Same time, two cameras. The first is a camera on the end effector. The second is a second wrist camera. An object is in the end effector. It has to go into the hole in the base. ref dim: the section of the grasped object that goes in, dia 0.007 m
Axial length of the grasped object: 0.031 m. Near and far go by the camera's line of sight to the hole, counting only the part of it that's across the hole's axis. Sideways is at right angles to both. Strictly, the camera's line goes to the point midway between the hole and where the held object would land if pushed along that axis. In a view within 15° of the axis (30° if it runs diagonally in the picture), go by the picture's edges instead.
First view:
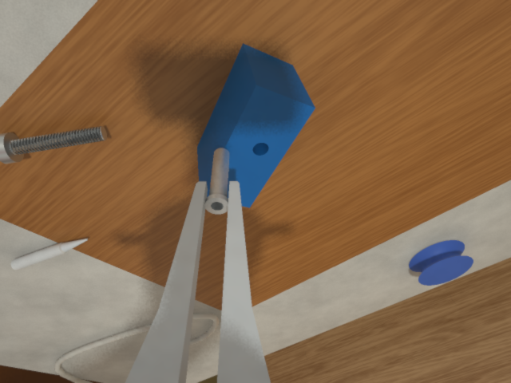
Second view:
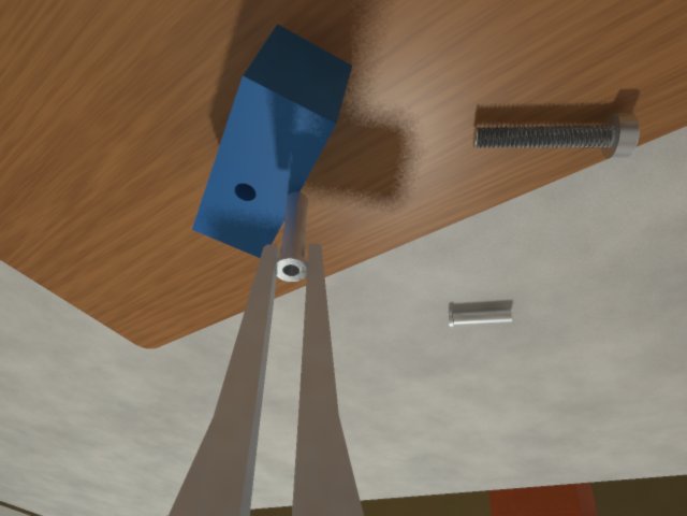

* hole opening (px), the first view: (260, 149)
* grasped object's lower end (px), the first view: (221, 154)
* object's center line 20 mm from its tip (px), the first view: (218, 185)
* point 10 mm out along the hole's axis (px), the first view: (264, 163)
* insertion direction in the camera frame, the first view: [-0.15, -0.70, 0.69]
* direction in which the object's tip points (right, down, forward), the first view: [-0.02, -0.71, 0.70]
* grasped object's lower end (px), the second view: (297, 200)
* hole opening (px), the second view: (245, 192)
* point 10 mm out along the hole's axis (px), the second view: (236, 211)
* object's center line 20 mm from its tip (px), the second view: (293, 242)
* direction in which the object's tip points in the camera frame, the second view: [-0.02, -0.71, 0.70]
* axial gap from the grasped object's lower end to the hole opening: 1 mm
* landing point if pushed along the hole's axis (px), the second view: (298, 197)
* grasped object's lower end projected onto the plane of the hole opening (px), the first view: (221, 152)
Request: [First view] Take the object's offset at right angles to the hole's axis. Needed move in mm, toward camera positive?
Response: -3 mm
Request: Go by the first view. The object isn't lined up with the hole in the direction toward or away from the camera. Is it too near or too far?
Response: Too near
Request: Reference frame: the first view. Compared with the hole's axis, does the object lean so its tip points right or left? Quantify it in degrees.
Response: 8 degrees right
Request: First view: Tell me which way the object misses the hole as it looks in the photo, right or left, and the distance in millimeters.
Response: Left, 18 millimeters
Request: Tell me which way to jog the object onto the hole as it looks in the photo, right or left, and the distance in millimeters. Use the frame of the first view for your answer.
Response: Right, 18 millimeters
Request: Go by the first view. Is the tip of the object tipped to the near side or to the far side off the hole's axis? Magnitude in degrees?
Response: 1 degree to the far side
